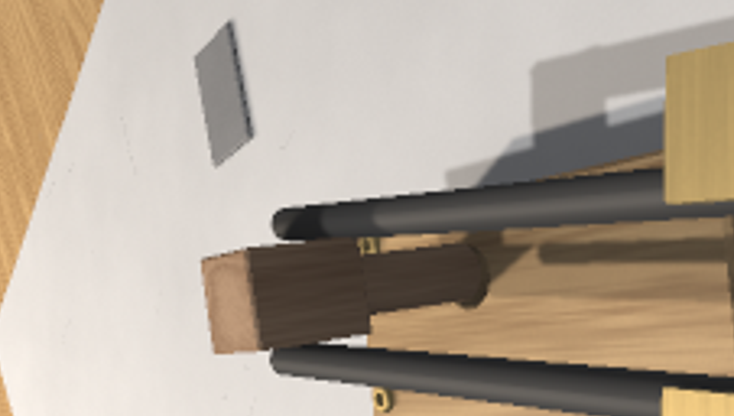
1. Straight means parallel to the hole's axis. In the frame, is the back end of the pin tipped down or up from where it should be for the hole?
down
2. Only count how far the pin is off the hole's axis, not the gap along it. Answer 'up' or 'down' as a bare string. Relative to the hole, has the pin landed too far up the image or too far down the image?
up
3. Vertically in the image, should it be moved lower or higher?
Lower
